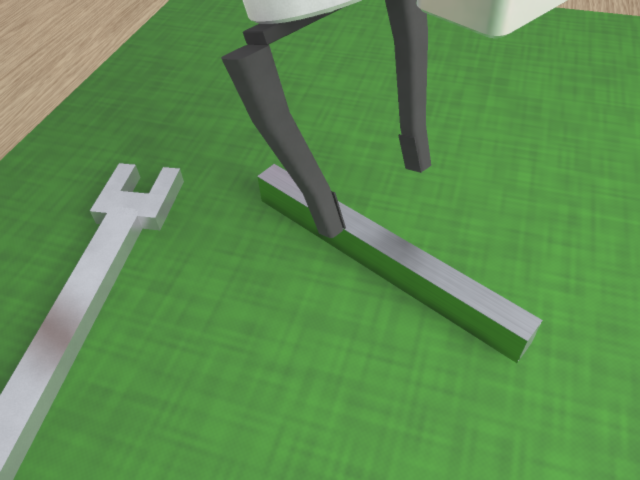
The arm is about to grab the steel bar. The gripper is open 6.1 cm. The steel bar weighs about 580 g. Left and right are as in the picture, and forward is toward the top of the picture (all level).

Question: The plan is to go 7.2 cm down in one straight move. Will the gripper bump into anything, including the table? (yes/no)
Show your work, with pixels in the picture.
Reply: Path of the gripper's tip: [377, 197] to [373, 274]
Height above the table: 5.2 cm to -2.0 cm
After 5.1 cm, a finger hits the table at [329, 281].
Answer: yes
